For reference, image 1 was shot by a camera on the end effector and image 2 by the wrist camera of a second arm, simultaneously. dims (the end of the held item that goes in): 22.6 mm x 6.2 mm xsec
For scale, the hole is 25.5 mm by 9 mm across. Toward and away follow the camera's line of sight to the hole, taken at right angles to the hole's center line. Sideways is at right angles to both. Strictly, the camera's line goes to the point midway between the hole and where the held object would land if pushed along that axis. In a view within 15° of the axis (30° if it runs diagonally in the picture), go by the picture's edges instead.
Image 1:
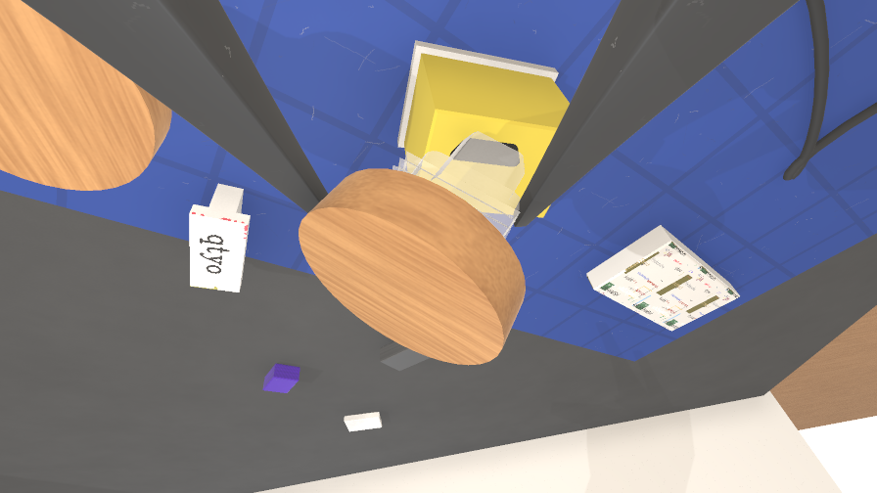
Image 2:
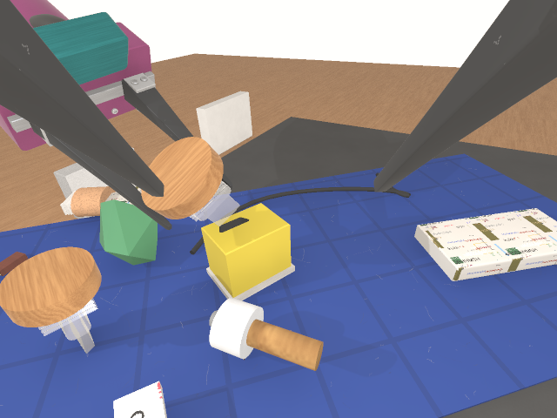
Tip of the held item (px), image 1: (497, 149)
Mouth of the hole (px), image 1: (487, 152)
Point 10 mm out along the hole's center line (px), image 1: (494, 170)
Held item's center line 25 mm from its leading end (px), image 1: (464, 196)
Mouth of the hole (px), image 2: (232, 224)
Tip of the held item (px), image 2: (228, 214)
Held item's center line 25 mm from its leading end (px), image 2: (209, 199)
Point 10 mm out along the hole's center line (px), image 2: (231, 213)
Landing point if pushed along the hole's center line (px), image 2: (229, 220)
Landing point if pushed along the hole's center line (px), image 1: (492, 138)

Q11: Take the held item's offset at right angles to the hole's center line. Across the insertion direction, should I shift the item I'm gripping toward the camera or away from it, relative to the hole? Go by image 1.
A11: I should shift it away from the camera.

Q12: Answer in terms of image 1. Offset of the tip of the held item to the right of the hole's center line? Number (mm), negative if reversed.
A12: 3.1

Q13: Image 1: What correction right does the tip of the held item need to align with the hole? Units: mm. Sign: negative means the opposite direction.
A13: -3.1

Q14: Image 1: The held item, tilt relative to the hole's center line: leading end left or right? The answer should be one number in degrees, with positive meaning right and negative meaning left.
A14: 32

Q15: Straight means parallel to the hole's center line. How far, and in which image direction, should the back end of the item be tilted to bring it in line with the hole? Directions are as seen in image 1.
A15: 32° to the right
